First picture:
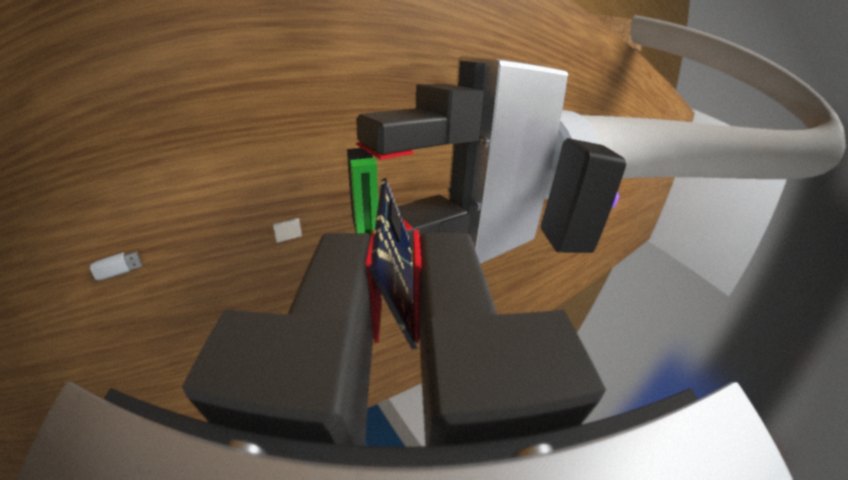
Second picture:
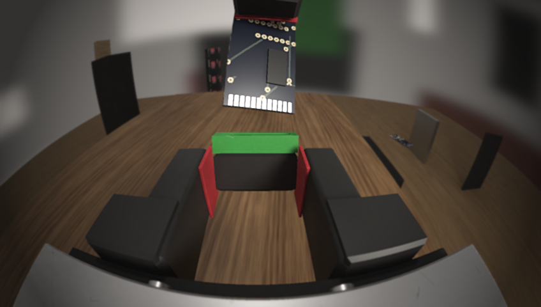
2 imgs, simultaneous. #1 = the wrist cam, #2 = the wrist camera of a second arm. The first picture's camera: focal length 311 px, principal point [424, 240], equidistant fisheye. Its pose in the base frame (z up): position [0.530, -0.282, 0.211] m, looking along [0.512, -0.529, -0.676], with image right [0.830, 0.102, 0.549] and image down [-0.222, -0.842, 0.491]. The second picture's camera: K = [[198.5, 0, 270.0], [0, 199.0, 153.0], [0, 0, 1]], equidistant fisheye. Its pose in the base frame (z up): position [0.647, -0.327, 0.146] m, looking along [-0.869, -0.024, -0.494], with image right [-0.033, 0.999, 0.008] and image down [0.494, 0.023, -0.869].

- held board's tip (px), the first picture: [396, 210]
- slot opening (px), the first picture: [367, 206]
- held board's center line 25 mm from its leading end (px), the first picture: [396, 248]
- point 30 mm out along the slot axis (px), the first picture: [383, 251]
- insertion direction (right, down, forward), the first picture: [-0.31, -0.54, 0.78]
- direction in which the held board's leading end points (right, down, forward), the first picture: [-0.07, -0.52, 0.85]
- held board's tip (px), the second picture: [260, 109]
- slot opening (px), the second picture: [255, 133]
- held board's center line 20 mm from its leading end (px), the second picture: [263, 58]
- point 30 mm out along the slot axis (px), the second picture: [255, 59]
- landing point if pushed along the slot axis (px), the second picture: [260, 137]
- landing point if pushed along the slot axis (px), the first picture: [390, 198]

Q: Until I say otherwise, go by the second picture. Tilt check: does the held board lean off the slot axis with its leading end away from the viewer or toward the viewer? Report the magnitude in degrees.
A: 14° toward

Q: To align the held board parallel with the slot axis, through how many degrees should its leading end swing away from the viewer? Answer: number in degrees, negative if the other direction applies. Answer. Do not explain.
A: 14

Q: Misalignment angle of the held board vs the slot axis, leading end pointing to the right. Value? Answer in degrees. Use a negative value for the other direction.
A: -3

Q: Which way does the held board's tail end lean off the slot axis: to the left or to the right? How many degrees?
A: 3° right

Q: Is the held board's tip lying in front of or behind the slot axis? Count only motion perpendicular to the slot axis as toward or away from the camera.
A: in front

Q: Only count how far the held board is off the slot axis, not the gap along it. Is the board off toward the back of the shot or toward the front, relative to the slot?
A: Toward the front

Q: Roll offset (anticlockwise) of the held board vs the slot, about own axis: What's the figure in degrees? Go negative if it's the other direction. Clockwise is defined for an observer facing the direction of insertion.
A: 19

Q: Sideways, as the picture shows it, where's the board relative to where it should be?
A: Too far right

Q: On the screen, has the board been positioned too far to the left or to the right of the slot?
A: It has been positioned too far to the right.

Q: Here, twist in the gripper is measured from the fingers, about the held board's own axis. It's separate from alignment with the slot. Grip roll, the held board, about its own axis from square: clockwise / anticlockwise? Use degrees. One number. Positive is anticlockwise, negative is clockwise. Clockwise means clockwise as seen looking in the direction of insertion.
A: 19

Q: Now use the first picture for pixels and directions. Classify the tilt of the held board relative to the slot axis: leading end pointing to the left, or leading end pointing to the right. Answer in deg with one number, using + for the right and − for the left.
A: 13

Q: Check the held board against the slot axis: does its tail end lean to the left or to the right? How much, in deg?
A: 13° left
